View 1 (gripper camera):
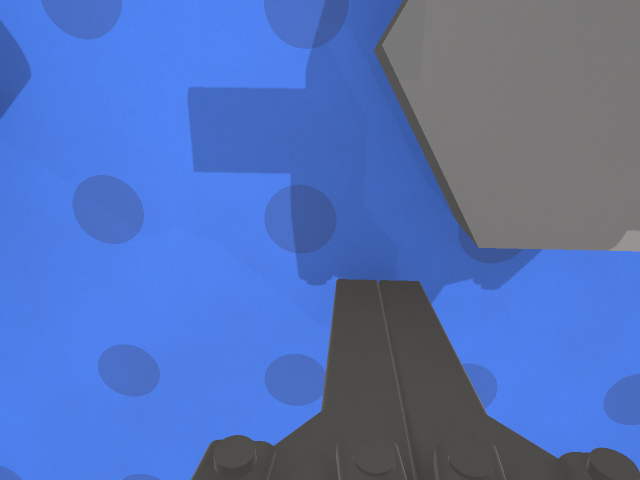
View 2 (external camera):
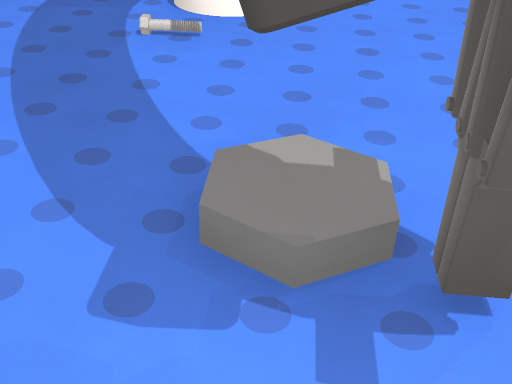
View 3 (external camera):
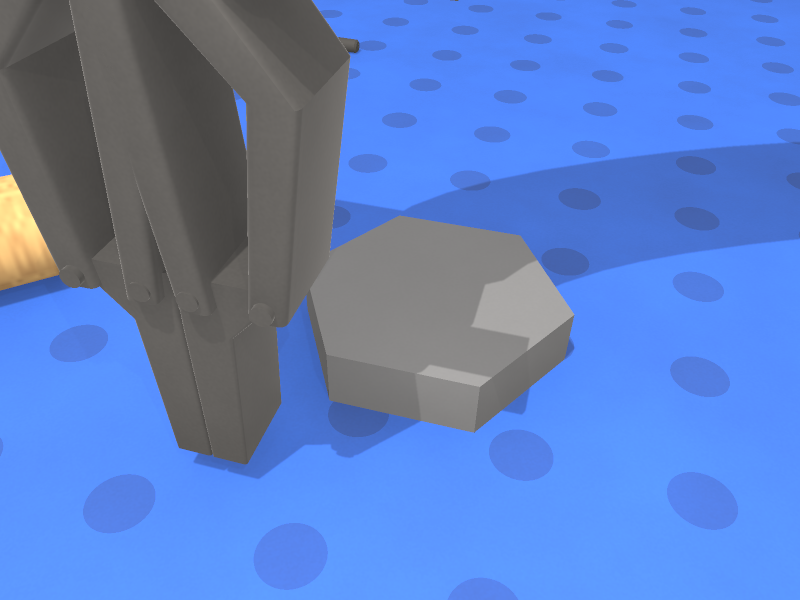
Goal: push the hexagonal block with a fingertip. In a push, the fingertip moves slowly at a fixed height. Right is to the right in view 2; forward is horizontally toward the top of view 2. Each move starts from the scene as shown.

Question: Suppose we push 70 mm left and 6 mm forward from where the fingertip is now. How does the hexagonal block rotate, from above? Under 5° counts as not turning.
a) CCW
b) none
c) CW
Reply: c

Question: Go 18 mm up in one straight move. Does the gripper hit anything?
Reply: No.

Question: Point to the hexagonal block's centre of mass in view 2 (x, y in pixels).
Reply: (298, 200)

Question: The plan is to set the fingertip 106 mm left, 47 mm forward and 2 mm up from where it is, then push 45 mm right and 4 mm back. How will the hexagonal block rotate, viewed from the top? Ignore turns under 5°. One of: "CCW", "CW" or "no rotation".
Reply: no rotation

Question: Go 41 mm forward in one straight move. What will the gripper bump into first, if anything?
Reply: Nothing

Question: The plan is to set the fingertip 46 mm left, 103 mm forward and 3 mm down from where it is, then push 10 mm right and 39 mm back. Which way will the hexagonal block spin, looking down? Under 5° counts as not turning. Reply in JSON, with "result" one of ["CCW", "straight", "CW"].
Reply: {"result": "CW"}

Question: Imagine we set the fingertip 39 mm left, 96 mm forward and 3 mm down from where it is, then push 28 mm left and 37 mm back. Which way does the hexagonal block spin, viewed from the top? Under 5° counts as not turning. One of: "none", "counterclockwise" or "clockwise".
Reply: counterclockwise

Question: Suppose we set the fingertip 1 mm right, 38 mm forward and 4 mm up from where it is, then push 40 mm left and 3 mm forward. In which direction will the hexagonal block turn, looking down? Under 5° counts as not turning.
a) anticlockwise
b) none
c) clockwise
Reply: b

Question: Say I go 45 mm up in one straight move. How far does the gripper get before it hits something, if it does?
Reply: All the way

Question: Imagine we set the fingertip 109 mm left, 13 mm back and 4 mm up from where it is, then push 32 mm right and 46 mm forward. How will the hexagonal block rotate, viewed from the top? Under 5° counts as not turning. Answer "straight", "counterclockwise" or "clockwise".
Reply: clockwise

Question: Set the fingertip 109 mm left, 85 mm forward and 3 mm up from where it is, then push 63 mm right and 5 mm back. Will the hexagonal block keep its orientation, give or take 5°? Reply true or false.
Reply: false

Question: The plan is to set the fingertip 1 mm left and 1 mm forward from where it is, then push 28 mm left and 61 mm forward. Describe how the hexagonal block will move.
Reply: It slides, and turns counterclockwise by about 35° (seen from above).

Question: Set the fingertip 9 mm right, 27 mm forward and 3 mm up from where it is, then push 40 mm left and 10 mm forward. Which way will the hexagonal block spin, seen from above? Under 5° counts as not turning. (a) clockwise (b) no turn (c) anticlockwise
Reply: b

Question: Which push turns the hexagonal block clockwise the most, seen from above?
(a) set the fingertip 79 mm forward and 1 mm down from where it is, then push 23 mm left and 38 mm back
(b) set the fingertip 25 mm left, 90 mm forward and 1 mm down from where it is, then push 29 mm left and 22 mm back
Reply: (a)
